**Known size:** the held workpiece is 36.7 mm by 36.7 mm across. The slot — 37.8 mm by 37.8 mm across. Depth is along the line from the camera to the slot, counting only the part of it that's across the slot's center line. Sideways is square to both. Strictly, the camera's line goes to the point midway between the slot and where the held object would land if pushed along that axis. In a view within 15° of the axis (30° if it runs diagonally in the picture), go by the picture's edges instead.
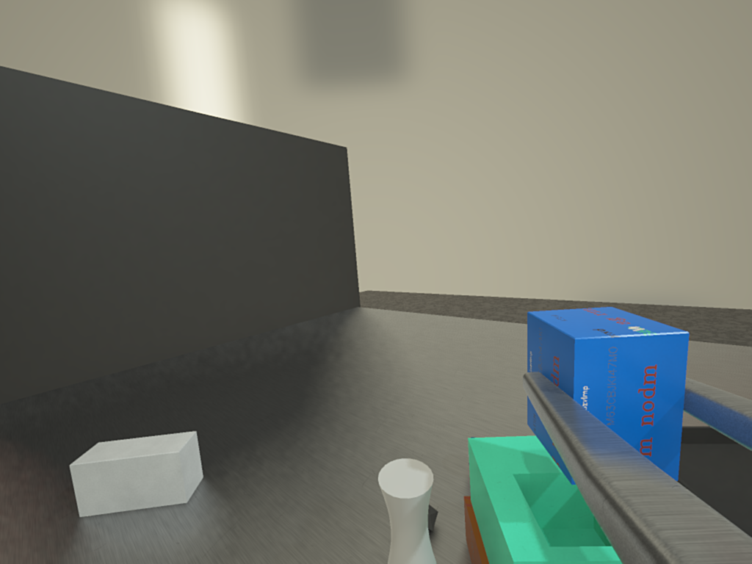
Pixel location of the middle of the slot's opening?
(574, 504)

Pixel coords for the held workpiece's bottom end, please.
(591, 449)

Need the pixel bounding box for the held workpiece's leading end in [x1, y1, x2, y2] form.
[527, 421, 677, 485]

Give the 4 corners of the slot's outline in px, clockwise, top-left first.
(512, 474), (593, 471), (657, 545), (549, 546)

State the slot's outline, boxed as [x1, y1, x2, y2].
[512, 471, 657, 546]

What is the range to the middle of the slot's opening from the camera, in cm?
18.6 cm

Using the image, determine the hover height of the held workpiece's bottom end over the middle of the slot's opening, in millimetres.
25 mm

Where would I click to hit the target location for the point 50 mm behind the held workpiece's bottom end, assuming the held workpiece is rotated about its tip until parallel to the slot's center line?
(591, 331)

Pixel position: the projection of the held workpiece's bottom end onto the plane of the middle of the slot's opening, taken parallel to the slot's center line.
(591, 504)

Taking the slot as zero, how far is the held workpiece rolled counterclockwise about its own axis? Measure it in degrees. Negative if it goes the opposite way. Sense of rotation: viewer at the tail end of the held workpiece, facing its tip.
1.4

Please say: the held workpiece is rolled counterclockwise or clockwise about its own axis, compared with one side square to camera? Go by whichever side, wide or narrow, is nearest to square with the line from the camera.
counterclockwise

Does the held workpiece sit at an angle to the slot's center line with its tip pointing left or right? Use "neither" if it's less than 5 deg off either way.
neither

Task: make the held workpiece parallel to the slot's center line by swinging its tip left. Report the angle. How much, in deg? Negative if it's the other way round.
-1.4

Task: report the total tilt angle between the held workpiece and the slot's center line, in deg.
2.1 deg
